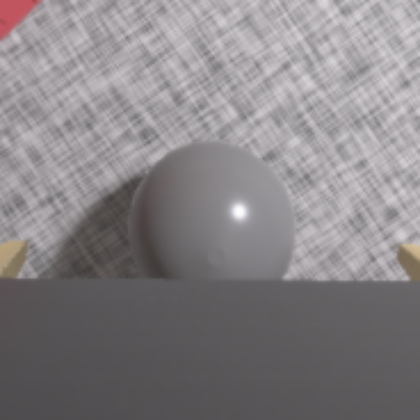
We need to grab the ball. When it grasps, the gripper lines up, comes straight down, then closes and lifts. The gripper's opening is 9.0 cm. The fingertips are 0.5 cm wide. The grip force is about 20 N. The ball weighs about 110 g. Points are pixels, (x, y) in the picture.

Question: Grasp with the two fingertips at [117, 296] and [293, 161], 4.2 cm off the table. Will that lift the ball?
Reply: Yes.
